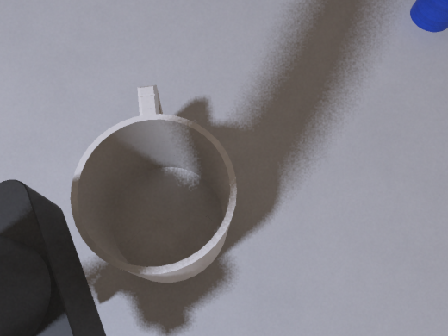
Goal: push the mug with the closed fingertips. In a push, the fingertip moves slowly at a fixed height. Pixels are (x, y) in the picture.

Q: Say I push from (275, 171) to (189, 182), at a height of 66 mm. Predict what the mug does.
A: It slides along with almost no turn.

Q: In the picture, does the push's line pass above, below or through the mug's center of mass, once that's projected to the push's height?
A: Through it

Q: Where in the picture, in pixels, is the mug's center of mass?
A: (162, 200)

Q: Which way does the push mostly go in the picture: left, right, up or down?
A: left
